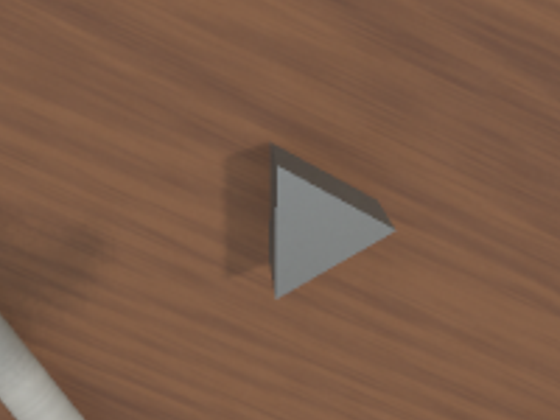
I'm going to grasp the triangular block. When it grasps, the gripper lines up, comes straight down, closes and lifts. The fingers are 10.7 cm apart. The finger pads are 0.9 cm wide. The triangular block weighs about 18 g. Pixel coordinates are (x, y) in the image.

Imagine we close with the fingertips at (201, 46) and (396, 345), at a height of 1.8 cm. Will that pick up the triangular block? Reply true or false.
true
